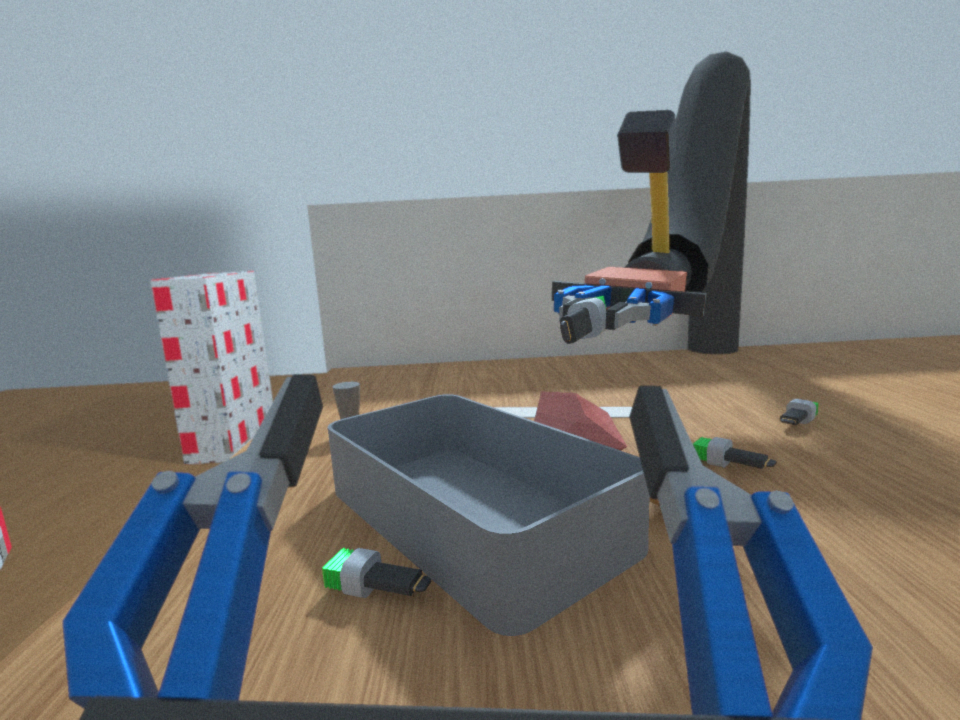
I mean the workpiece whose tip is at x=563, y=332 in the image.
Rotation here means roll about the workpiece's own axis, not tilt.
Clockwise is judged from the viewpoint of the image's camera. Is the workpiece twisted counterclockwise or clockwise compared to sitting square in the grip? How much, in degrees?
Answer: 16° counterclockwise

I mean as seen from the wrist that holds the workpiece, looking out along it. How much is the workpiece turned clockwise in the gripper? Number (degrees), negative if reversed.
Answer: +16

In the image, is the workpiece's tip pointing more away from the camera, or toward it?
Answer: Toward

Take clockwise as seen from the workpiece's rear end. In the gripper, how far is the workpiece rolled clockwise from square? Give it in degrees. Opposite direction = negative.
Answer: +16
